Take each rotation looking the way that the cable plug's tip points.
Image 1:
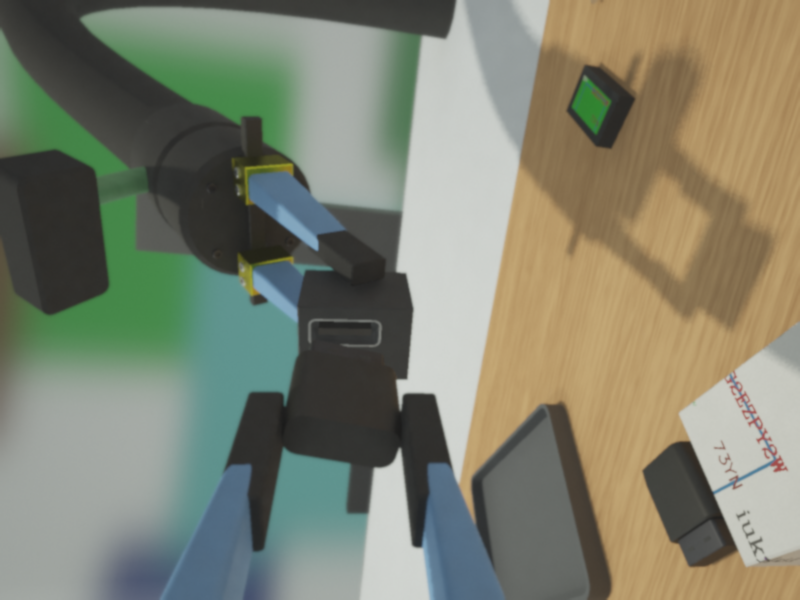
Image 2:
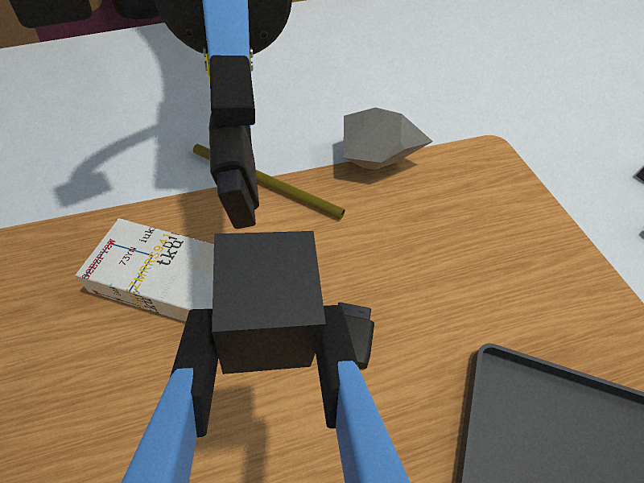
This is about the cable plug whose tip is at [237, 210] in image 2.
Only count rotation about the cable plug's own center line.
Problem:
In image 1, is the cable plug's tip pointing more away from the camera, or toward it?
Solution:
Away
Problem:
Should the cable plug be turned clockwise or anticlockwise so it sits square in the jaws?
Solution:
Anticlockwise
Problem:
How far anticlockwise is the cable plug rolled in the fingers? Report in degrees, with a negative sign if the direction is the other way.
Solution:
-12.7
